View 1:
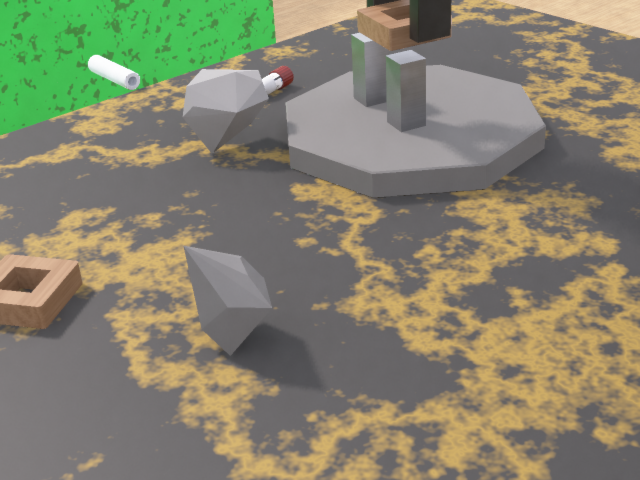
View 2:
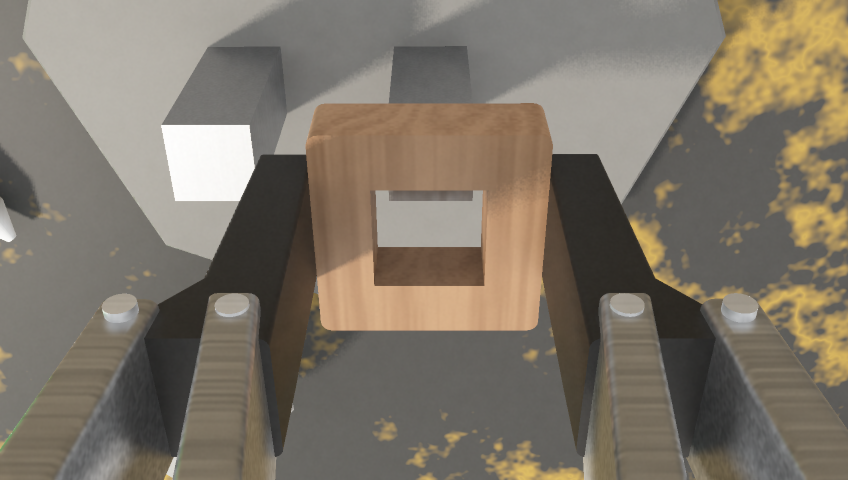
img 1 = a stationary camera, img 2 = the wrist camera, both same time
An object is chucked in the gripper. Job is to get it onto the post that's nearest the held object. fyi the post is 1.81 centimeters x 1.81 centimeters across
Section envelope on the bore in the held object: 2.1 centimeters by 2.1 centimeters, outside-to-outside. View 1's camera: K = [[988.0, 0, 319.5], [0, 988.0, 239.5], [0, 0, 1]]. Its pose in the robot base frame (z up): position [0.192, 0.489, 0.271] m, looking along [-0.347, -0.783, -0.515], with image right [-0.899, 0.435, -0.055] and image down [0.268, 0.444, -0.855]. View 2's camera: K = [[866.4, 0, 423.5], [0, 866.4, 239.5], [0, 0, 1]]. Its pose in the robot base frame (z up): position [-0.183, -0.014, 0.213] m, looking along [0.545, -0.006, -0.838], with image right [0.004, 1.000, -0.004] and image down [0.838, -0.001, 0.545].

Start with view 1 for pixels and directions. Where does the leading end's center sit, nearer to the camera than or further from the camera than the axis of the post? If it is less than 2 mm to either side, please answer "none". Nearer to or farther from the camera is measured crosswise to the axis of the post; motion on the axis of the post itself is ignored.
none

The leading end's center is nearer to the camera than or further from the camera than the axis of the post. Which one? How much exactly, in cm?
0.0 cm
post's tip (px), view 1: (405, 57)
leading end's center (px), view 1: (404, 34)
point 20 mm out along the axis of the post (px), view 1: (405, 25)
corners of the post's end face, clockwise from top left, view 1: (385, 55), (411, 49), (426, 58), (400, 64)
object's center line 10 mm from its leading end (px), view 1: (403, 18)
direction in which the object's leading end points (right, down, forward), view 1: [0.06, 0.86, 0.52]
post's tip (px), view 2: (430, 163)
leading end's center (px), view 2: (429, 202)
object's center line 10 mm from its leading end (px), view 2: (429, 229)
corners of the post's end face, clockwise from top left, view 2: (386, 124), (474, 124), (472, 200), (389, 200)
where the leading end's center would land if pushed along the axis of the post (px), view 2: (429, 167)
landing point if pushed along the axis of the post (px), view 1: (404, 57)

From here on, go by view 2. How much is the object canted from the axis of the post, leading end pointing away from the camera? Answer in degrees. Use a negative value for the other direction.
0
